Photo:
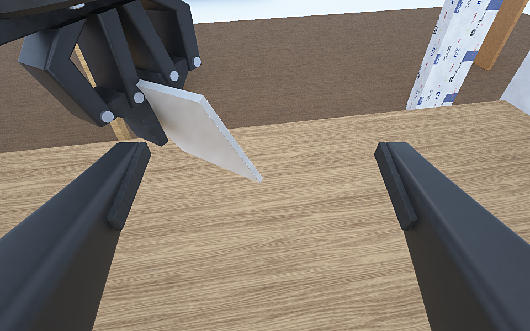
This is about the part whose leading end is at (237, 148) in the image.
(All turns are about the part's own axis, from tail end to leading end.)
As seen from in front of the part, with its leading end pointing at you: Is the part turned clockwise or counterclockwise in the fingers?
counterclockwise
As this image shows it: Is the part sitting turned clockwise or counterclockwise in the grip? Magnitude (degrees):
counterclockwise, 18°
